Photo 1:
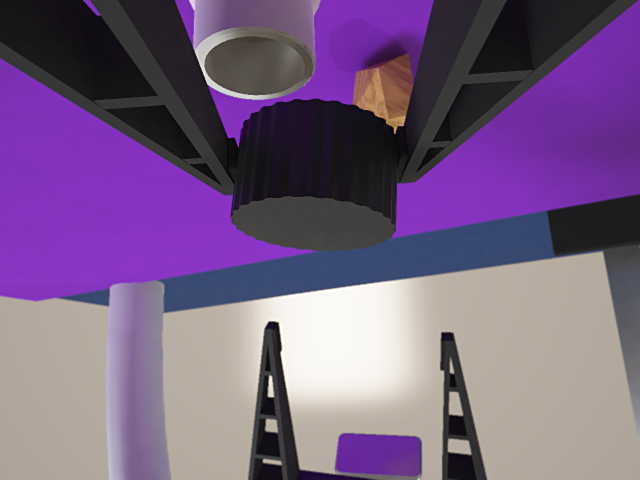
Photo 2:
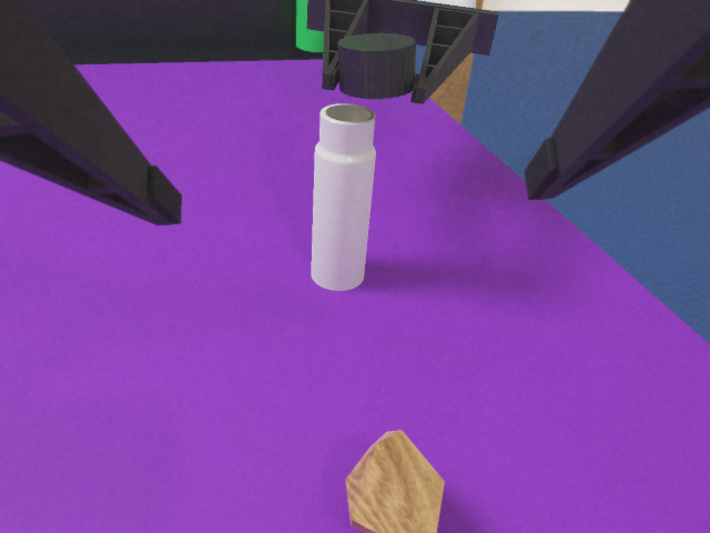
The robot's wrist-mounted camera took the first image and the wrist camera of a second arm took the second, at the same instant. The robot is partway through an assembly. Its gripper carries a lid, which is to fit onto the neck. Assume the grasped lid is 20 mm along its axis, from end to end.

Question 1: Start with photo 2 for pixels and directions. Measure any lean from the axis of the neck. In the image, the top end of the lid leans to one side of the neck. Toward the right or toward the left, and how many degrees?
Toward the left, 6°

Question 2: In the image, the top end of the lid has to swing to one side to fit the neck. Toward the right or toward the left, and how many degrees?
Toward the right, 6°

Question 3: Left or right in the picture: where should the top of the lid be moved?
Right

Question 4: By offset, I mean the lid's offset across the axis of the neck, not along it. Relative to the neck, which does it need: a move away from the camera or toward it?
away

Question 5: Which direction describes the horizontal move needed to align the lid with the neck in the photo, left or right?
Left

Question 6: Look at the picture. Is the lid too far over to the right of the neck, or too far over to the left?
right

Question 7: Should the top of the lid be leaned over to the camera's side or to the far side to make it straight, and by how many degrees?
To the camera's side, 2 degrees.
